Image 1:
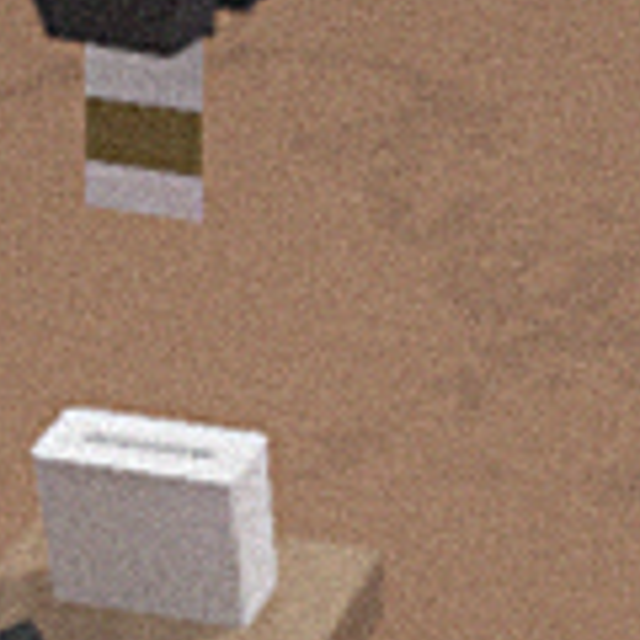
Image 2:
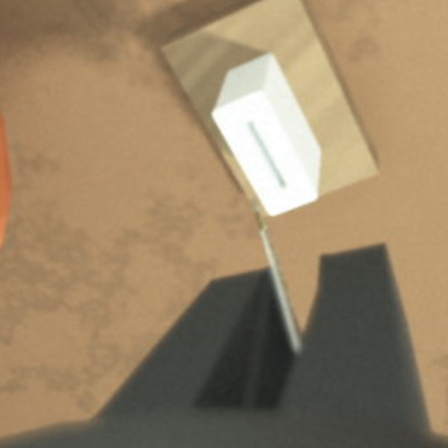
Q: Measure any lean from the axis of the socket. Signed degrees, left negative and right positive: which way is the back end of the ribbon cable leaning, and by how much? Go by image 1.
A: +6°

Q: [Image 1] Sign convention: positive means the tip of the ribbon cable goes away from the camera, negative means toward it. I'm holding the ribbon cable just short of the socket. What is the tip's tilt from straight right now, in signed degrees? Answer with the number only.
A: -13

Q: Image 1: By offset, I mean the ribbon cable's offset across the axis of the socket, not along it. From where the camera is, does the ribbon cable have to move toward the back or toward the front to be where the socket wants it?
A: front

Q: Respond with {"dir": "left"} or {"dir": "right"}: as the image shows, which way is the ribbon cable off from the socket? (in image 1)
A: {"dir": "right"}

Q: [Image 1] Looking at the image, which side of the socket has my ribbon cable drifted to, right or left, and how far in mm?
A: Right, 2 mm

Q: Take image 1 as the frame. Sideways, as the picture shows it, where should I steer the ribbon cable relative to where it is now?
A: Further left
